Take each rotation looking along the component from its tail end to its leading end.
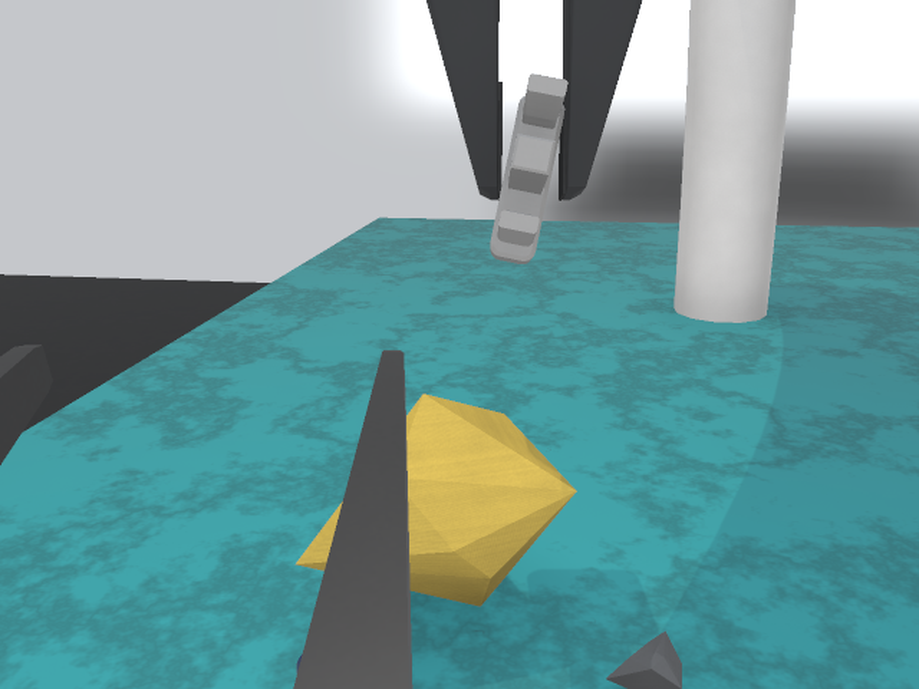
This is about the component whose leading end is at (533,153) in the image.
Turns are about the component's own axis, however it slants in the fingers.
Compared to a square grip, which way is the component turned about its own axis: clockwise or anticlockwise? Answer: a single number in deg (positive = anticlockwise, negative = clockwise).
11
